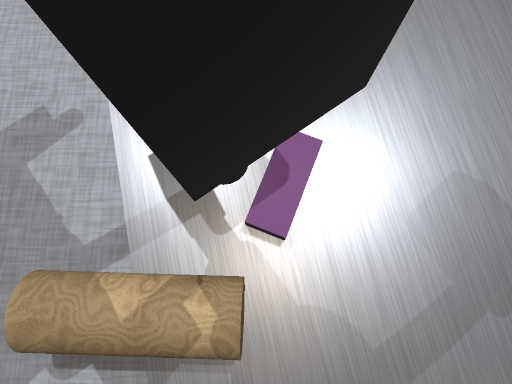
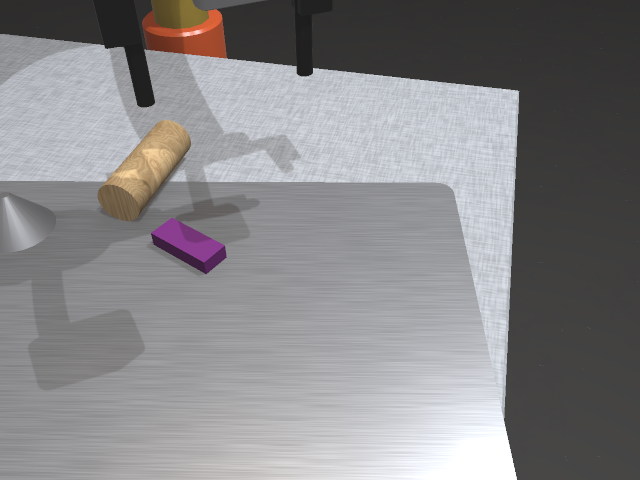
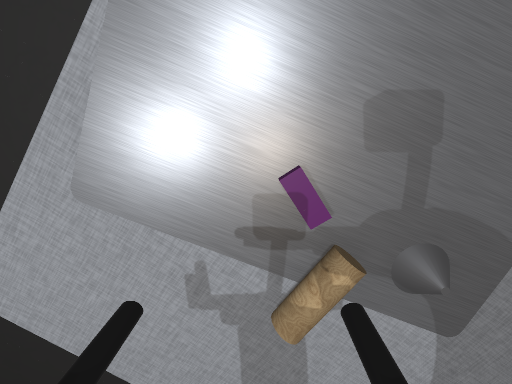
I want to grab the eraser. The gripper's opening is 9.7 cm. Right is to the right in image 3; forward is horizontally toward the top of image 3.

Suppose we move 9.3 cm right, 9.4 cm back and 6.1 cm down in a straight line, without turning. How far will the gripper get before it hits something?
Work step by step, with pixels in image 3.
Path of the gripper's tip: (241, 310) to (359, 353)
Height above the table: 10.6 cm to 4.5 cm
Nothing is in the way.
Answer: All the way
